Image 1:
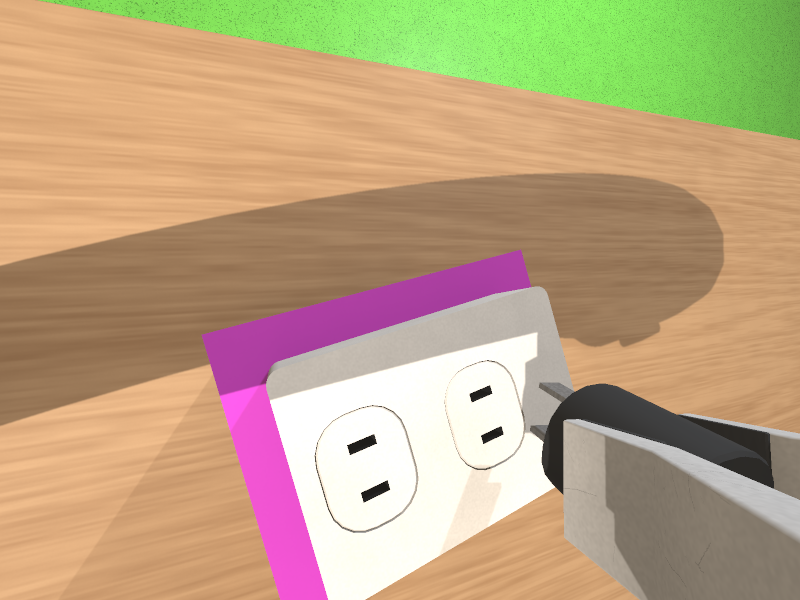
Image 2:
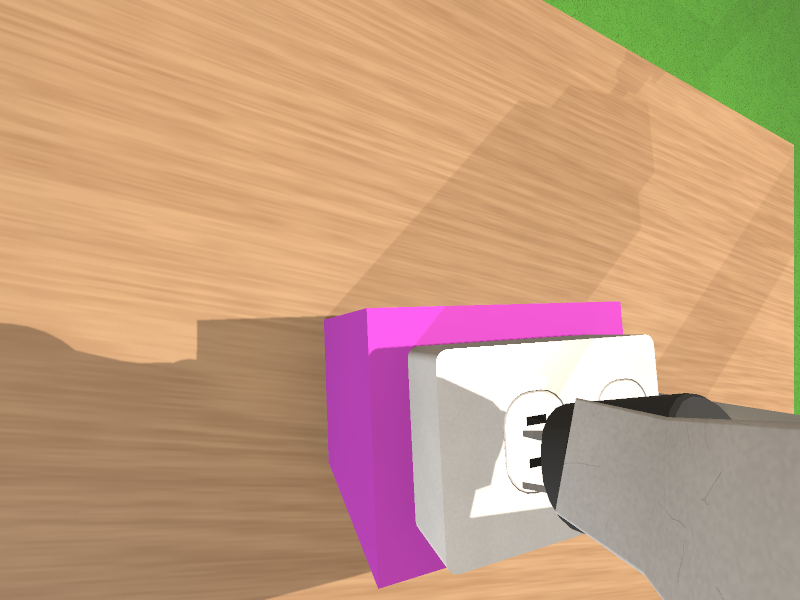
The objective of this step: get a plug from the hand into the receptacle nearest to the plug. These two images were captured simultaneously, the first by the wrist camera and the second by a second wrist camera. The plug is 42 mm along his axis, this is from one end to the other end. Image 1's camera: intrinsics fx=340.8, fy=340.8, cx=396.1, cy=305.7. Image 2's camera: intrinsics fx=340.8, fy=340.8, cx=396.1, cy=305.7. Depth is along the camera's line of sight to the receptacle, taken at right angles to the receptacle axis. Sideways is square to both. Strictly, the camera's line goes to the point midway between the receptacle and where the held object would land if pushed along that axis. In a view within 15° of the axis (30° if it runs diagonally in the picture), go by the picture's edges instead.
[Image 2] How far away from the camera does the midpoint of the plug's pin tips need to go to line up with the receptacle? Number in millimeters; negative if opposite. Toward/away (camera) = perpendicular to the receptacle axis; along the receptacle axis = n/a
+10.3
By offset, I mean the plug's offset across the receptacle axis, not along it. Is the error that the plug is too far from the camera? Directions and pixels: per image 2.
No
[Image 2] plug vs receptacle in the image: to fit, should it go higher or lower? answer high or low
high
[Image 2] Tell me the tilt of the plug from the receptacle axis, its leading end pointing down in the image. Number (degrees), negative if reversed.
+16
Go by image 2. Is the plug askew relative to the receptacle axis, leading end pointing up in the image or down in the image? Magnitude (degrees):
16 degrees down
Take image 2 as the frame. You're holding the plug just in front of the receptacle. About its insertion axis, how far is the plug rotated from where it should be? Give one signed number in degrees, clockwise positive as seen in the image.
+19°
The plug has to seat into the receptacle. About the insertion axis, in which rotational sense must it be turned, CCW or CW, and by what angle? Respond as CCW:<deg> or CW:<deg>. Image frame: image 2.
CCW:19
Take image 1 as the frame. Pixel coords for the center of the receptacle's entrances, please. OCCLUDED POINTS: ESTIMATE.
(486, 414)
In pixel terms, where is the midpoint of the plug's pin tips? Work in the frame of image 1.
(543, 405)
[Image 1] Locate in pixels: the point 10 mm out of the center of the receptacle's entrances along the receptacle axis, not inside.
(508, 422)
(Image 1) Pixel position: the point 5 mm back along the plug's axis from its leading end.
(556, 414)
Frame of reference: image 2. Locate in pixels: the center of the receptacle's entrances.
(538, 440)
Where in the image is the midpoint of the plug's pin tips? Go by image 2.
(530, 460)
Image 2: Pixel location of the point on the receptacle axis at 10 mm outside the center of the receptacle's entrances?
(563, 451)
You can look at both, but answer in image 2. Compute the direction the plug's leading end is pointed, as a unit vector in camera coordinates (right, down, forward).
[-0.42, 0.32, 0.85]
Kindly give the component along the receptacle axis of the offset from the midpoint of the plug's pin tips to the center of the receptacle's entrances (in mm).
10.5
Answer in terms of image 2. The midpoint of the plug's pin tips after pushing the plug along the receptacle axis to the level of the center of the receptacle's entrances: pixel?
(506, 448)
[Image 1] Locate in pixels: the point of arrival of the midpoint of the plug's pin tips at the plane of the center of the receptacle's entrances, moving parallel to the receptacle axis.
(518, 398)
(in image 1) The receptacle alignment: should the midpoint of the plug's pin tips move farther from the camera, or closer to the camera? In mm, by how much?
9.5 mm closer
